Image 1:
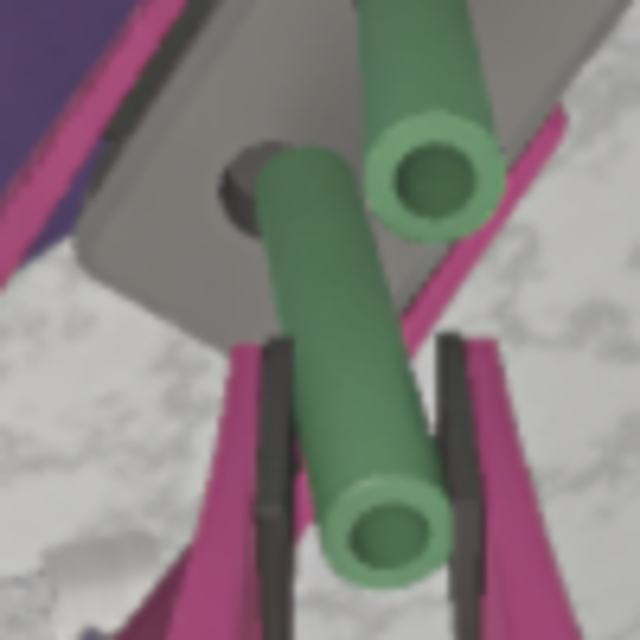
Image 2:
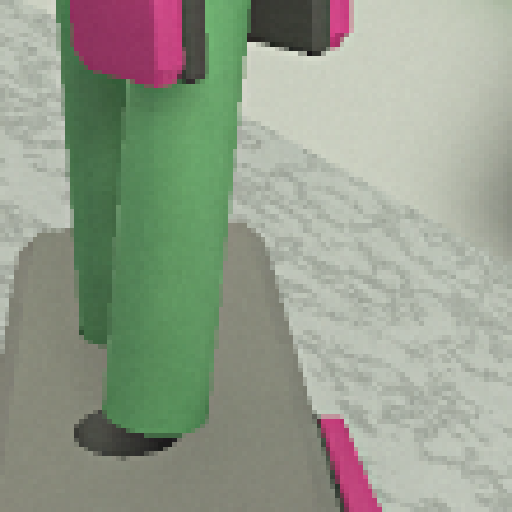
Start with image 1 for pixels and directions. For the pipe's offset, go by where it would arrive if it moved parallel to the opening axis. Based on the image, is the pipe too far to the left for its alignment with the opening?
No
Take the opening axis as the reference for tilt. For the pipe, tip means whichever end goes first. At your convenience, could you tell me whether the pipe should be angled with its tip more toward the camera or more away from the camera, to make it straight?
Away
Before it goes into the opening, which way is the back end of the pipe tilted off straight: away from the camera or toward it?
The back end is tilted 3° away from the camera.
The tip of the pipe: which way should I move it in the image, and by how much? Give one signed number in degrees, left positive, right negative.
-7°
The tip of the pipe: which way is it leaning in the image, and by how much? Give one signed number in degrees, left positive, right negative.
7°
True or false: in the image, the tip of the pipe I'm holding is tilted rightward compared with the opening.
False
